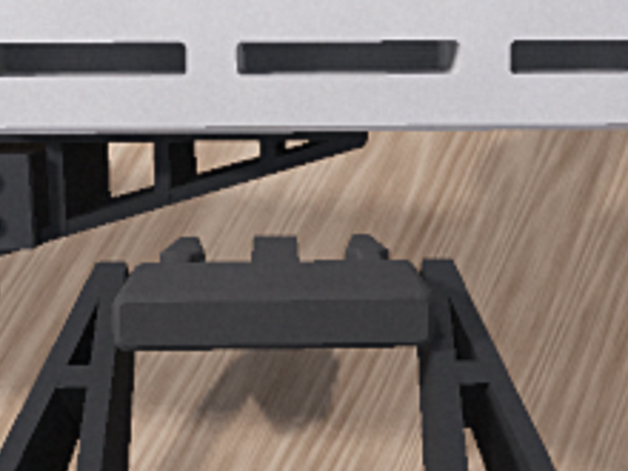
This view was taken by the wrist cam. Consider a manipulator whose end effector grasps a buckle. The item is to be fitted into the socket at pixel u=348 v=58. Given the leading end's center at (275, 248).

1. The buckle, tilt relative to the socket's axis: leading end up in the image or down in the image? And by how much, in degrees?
Down, 1 deg
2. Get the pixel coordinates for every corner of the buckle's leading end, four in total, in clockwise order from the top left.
(178, 236), (371, 234), (371, 260), (178, 262)
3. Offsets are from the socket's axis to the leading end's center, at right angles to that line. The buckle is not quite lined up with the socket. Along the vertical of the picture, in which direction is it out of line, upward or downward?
Downward
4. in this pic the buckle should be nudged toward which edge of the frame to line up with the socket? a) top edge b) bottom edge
a
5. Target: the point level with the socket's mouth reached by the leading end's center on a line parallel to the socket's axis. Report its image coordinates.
(275, 244)
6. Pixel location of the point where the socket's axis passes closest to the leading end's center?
(349, 58)
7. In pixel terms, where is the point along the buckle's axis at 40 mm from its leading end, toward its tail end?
(274, 312)
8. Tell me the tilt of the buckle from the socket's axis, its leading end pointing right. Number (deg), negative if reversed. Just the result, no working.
-1
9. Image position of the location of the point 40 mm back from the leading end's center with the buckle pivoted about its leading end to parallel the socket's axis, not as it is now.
(270, 315)
